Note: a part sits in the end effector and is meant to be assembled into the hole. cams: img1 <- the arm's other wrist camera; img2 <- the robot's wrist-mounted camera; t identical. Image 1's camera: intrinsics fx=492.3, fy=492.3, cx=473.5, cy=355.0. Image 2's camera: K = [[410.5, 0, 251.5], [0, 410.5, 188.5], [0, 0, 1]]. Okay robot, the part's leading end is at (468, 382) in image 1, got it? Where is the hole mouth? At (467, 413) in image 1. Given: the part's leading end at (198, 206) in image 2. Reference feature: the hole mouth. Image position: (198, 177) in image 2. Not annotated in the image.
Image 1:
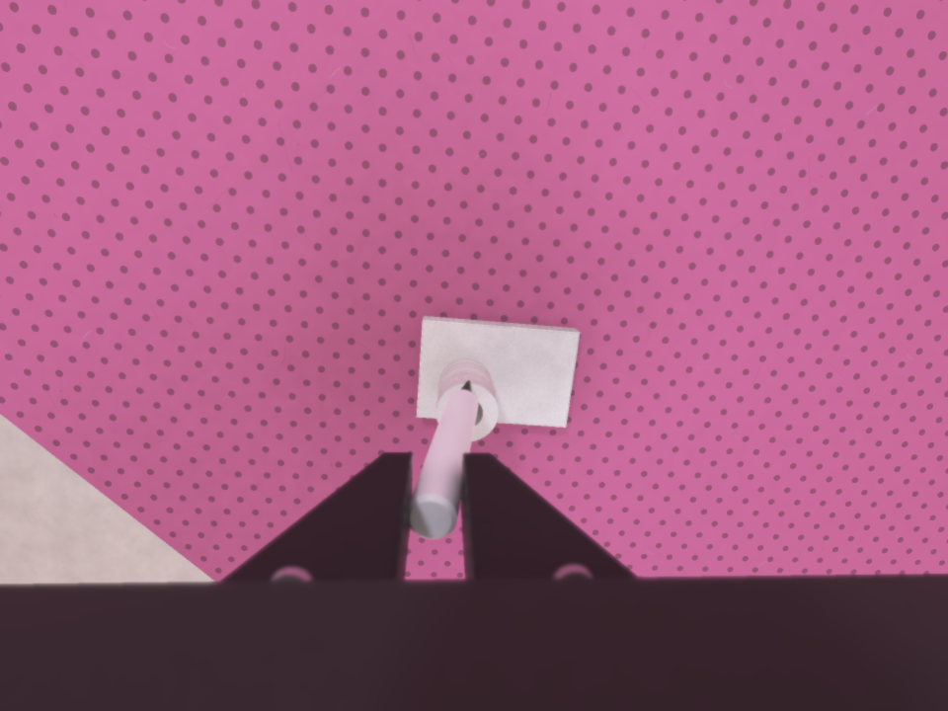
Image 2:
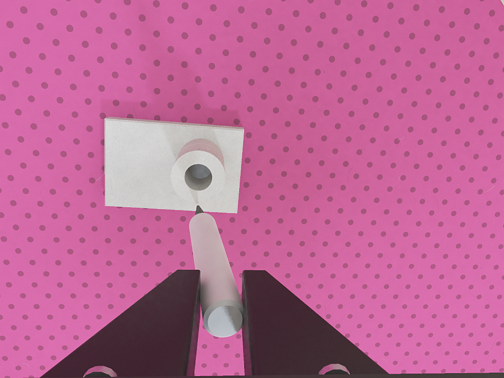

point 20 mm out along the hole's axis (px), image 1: (468, 435)
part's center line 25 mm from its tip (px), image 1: (461, 406)
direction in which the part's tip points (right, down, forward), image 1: [0.07, -0.26, 0.96]
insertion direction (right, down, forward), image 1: [-0.04, -0.26, 0.96]
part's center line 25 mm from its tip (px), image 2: (202, 226)
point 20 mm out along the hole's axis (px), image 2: (196, 189)
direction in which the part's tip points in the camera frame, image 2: [-0.20, -0.27, 0.94]
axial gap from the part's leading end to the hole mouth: 1 mm
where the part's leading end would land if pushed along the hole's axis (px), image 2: (198, 205)
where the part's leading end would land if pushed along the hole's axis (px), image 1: (468, 380)

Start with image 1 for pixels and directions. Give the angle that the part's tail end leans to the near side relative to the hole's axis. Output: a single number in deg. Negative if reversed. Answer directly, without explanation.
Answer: +1

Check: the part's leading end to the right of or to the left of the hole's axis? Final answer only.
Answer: right

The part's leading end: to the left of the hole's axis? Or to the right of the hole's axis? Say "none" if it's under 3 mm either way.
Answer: none

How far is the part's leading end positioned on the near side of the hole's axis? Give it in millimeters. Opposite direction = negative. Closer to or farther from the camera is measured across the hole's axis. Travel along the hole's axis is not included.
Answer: +13

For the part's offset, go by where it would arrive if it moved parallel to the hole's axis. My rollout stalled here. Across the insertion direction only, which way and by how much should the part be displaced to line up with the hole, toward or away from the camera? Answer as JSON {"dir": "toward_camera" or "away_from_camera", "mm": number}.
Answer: {"dir": "away_from_camera", "mm": 13}

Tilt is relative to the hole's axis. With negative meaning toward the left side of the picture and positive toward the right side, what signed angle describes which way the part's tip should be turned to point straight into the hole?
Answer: -6°
